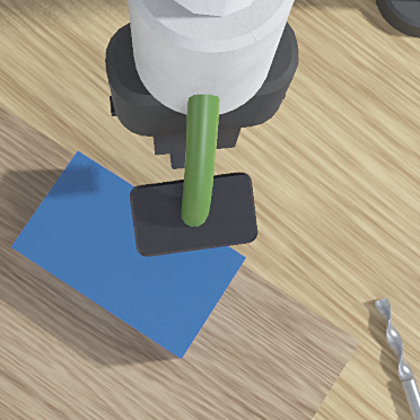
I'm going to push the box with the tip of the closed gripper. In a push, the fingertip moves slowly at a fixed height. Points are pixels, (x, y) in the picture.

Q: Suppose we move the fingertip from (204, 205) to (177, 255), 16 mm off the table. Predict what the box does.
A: It slides, and turns clockwise by about 20° (seen from above).
